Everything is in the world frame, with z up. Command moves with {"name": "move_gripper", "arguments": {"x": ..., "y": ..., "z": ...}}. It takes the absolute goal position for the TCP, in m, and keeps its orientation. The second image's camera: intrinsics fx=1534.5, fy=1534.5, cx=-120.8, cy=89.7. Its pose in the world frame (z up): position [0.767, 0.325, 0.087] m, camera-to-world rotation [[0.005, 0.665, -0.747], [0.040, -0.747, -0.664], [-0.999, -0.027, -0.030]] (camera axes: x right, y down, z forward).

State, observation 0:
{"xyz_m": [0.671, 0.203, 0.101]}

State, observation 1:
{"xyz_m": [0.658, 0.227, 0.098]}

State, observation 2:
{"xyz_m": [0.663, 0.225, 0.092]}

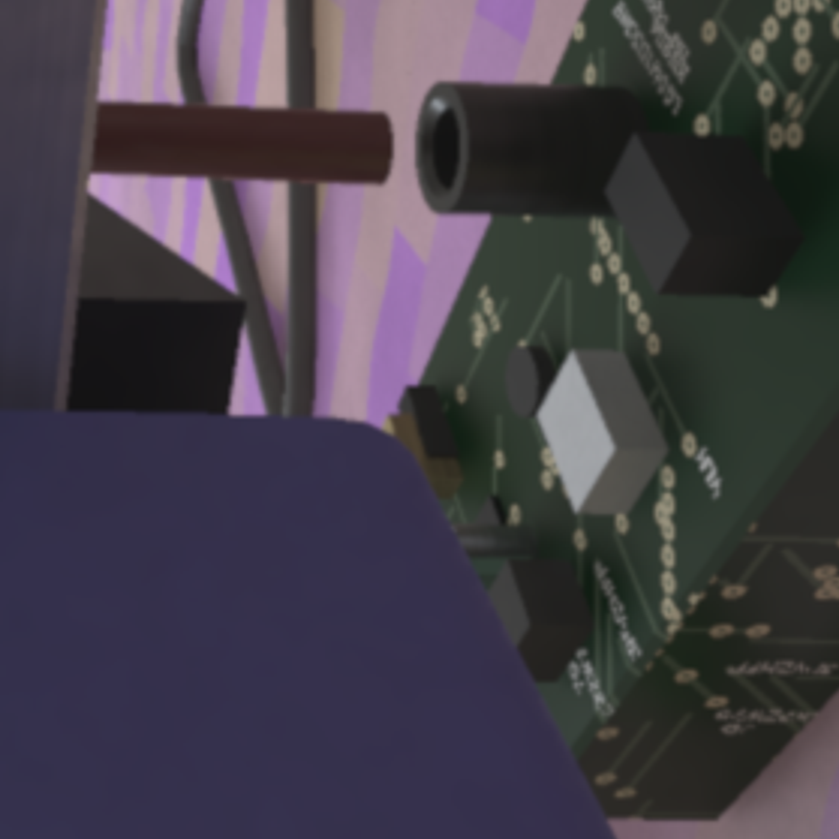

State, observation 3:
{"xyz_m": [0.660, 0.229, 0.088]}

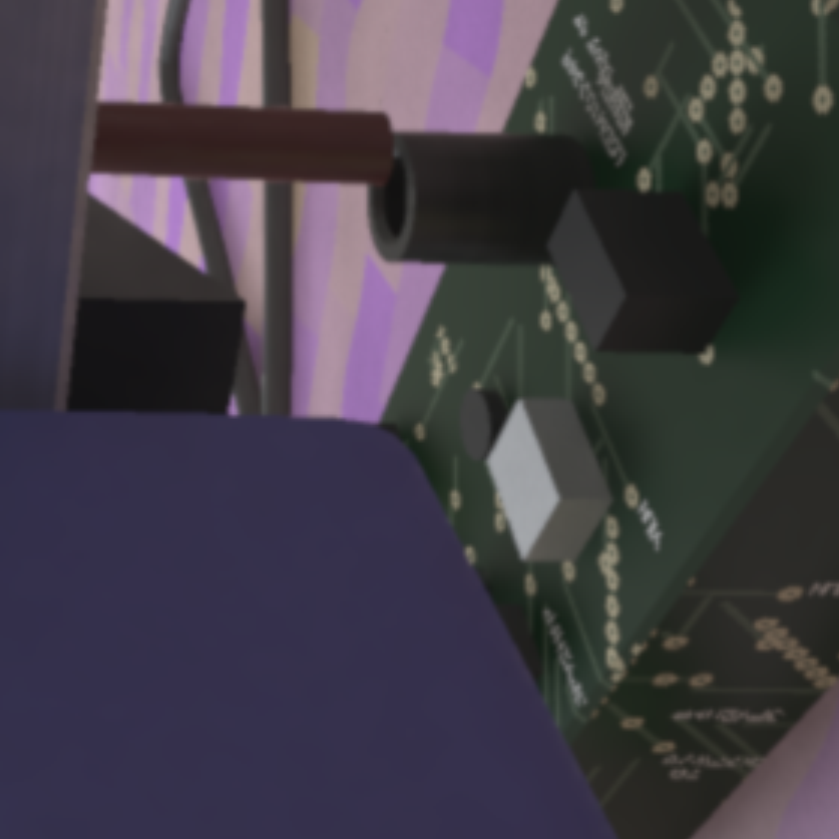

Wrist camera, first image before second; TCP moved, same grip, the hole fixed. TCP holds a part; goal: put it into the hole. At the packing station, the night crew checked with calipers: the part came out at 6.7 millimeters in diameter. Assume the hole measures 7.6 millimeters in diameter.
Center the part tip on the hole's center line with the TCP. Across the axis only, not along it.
{"name": "move_gripper", "arguments": {"x": 0.661, "y": 0.224, "z": 0.088}}
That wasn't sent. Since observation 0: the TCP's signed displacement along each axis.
[-0.011, 0.026, -0.013]
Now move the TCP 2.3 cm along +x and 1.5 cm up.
{"name": "move_gripper", "arguments": {"x": 0.683, "y": 0.229, "z": 0.103}}
